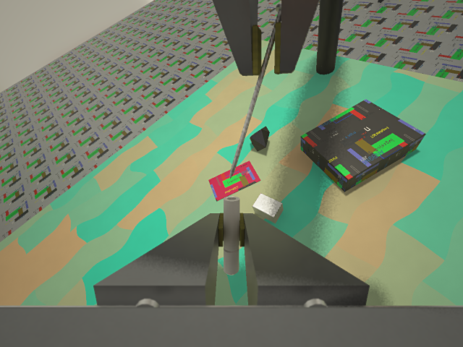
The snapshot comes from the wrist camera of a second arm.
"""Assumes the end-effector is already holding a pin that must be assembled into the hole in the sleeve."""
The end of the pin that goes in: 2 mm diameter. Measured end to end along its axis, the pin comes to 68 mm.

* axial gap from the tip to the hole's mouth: 10.3 mm
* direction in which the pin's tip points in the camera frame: [-0.28, 0.93, 0.25]
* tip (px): [230, 178]
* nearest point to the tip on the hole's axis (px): [231, 177]
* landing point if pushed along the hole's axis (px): [230, 200]
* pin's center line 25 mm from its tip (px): [246, 123]
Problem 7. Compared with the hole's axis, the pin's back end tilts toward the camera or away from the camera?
toward
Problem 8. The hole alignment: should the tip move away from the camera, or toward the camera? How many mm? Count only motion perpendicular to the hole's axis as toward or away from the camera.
2.9 mm away
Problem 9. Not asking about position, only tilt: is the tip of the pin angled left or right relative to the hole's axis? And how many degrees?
16° left
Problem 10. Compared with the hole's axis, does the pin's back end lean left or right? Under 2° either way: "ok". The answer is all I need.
right
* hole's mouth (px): [231, 198]
